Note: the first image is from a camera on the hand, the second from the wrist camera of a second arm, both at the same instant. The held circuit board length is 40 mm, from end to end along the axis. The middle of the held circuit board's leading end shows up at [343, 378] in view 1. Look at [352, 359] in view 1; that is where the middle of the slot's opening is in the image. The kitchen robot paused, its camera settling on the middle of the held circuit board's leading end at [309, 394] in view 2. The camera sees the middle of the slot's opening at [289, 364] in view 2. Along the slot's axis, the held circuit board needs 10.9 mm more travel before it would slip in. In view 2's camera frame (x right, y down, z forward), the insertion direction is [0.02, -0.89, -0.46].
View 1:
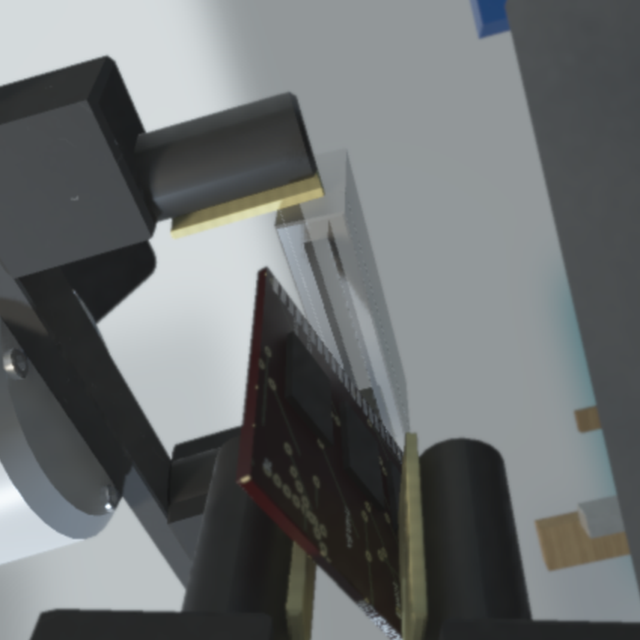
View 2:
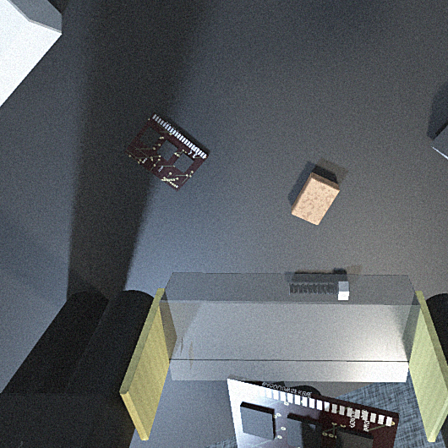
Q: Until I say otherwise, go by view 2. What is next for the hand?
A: Tilt the held circuit board's back end 4° closer to the camera, pivoting on its leading end. Turn it 15° clockwise, as seen from its back end. Shift the held circuit board 5.4 mm left. Then guide it straight in.
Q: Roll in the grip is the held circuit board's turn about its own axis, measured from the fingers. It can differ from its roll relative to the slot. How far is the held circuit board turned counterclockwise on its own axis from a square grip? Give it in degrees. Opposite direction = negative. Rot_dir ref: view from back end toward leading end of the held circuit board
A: +30
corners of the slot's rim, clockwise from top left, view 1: [303, 242], [327, 237], [391, 451], [371, 454]
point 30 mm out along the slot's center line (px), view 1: [351, 496]
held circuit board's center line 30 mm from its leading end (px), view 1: [355, 532]
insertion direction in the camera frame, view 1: [-0.01, -0.62, 0.79]
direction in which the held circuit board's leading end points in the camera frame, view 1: [-0.07, -0.58, 0.81]
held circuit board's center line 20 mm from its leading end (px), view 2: [309, 438]
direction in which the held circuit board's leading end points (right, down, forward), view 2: [-0.01, -0.86, -0.52]
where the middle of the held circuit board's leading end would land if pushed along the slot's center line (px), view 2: [310, 364]
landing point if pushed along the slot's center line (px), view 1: [344, 335]
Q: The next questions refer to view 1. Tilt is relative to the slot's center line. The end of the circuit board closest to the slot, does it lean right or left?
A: It leans left.
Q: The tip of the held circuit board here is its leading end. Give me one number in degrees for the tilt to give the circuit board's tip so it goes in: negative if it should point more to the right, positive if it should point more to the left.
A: -3°
